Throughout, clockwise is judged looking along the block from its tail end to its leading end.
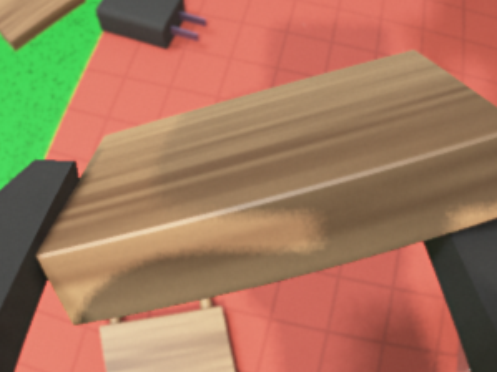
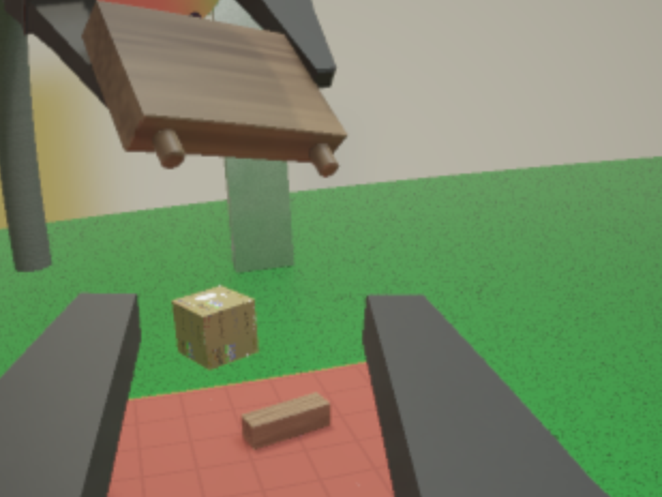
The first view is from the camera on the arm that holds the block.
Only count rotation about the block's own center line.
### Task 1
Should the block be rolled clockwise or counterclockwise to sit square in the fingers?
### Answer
clockwise
